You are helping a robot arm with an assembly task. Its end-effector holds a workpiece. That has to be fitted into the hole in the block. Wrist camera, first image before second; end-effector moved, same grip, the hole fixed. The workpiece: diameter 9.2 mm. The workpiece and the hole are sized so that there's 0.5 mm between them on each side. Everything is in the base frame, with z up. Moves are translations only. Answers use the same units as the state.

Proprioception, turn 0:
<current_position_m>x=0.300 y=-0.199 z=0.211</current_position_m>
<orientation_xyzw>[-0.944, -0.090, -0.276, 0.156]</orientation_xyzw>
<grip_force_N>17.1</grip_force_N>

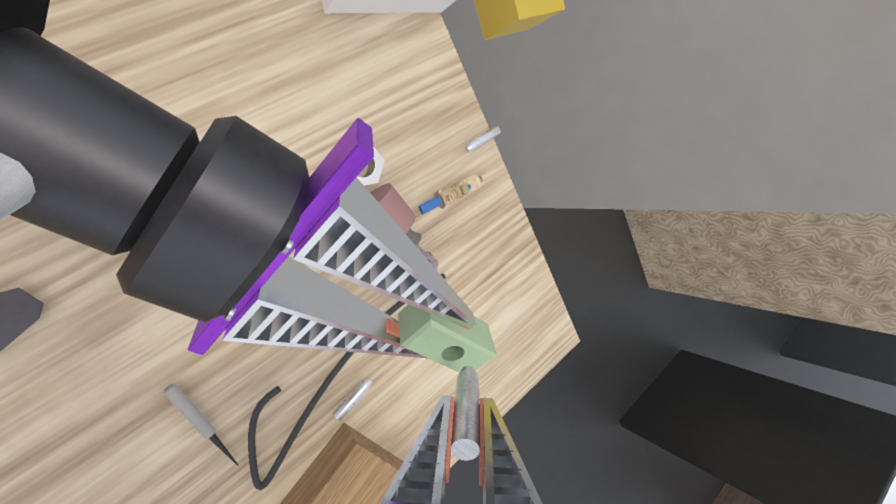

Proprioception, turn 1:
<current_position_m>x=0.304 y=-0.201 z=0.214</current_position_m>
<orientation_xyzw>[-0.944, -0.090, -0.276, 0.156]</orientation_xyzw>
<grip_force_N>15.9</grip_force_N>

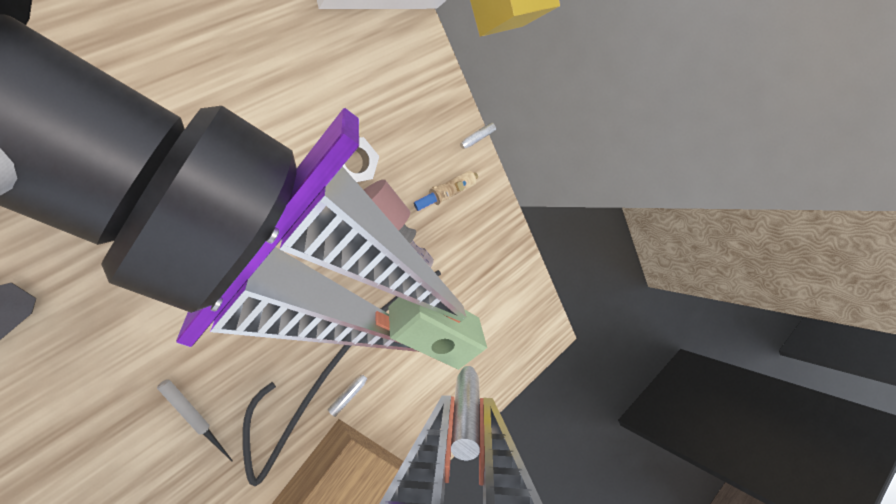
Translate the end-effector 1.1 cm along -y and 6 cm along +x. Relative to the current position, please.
x=0.060 y=-0.011 z=0.000
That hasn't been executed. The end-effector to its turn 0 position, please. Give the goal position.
x=0.300 y=-0.199 z=0.211
